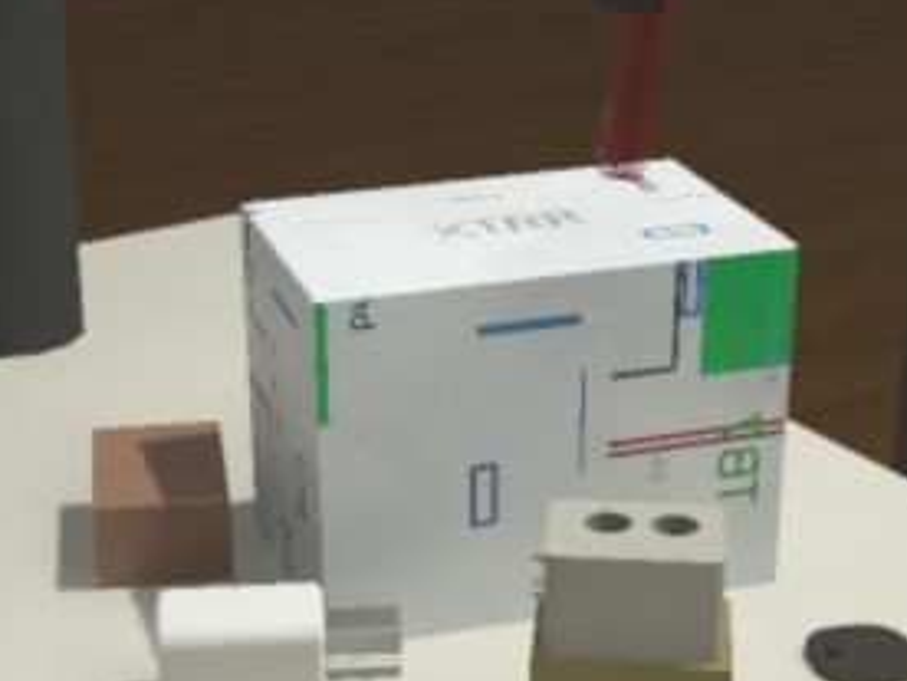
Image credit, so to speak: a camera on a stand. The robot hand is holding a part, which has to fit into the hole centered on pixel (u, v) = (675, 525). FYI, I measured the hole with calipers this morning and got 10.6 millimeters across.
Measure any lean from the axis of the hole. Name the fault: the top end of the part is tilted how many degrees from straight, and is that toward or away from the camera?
9 degrees away from the camera
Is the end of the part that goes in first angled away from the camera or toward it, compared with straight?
toward
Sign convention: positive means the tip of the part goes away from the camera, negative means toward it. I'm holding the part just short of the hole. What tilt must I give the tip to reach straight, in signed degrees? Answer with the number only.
9
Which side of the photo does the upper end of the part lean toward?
The right.
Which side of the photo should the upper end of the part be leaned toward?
The left.
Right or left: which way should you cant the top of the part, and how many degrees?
Left, 8 degrees
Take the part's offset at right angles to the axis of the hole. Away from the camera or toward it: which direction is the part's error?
Toward the camera.
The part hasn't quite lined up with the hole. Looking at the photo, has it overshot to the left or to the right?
It has overshot to the left.
